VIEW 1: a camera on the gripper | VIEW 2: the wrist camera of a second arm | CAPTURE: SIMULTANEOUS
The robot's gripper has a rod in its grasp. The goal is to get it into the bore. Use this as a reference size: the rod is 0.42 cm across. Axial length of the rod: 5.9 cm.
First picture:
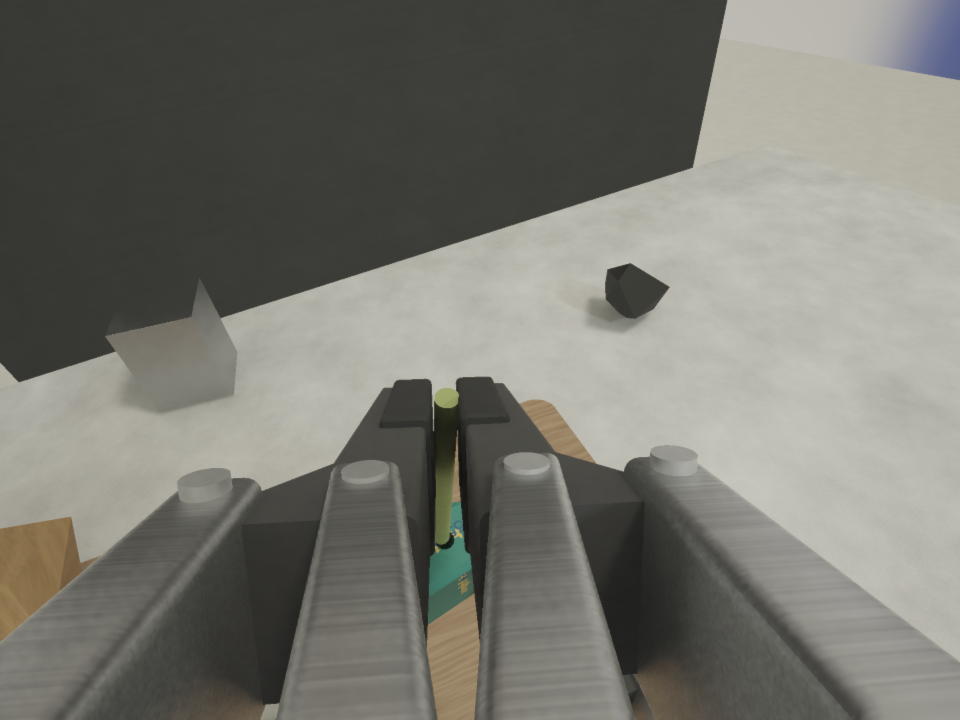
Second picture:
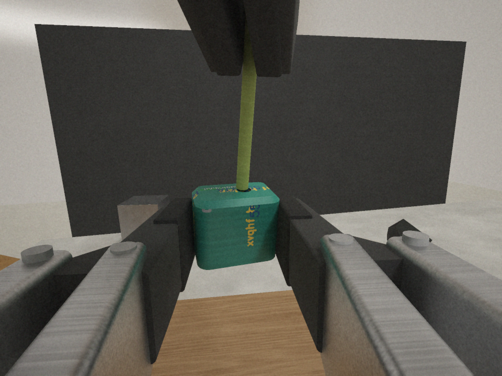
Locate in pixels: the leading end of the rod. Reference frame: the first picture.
[441, 536]

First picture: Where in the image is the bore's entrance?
[444, 540]

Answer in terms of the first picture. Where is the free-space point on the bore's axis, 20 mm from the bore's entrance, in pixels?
[443, 504]

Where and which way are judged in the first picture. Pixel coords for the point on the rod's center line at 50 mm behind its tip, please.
[445, 428]

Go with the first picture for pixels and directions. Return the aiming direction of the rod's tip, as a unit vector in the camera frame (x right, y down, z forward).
[-0.07, 0.65, 0.76]

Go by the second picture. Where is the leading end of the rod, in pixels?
[242, 187]

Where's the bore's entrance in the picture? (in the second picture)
[243, 189]

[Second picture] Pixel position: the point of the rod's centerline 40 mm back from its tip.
[250, 58]

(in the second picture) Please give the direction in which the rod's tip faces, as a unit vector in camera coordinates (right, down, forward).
[-0.07, 0.92, 0.37]

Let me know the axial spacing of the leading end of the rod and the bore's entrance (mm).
0 mm

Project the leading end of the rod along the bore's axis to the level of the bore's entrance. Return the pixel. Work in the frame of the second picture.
[242, 188]

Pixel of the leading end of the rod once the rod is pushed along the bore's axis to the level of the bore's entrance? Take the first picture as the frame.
[441, 536]

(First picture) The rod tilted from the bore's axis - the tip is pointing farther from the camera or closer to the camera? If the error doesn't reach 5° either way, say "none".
none

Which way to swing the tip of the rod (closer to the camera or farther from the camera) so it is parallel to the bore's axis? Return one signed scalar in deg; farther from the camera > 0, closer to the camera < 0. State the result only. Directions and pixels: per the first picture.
-1

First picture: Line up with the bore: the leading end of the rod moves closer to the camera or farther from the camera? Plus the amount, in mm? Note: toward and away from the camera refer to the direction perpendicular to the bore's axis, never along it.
closer, 1 mm

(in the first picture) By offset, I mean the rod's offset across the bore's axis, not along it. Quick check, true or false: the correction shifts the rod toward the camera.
True

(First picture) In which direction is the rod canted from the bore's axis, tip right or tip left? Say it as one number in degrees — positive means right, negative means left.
-2

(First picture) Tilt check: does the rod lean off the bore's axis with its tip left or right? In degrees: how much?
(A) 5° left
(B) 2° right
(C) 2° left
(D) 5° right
C

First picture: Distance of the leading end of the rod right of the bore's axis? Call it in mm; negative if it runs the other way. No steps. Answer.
-1

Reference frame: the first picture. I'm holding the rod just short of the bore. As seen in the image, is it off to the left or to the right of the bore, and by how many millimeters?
To the left, 1 mm

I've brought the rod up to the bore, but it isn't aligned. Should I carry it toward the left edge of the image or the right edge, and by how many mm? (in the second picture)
The right edge, 1 mm

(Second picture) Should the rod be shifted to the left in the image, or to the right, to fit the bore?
It should be shifted to the right.

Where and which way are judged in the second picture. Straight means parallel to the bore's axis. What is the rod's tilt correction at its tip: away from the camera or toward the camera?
The tip needs 2° toward the camera.
